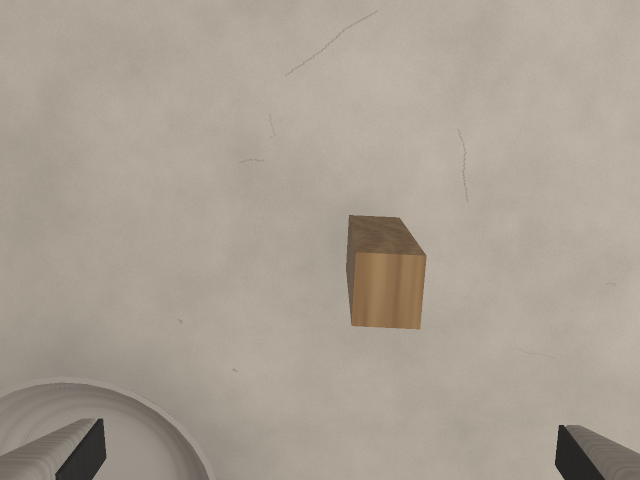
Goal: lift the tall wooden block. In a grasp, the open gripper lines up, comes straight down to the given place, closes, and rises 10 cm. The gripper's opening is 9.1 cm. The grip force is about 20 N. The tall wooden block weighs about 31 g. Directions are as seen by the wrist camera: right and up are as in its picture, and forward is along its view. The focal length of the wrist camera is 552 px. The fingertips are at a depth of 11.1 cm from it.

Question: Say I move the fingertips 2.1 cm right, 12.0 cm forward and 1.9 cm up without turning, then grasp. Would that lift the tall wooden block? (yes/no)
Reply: yes

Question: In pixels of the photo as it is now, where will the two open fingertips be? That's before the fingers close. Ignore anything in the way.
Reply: (266, 289) and (483, 291)

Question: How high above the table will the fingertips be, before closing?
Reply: 4.2 cm

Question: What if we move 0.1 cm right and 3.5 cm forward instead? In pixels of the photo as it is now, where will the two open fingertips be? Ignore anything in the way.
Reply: (161, 390) and (504, 395)

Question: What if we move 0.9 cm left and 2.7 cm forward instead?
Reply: (113, 399) and (475, 403)

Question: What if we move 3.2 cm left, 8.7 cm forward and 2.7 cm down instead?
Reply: (110, 426) and (363, 430)

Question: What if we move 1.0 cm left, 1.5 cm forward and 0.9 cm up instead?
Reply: (85, 374) and (483, 379)
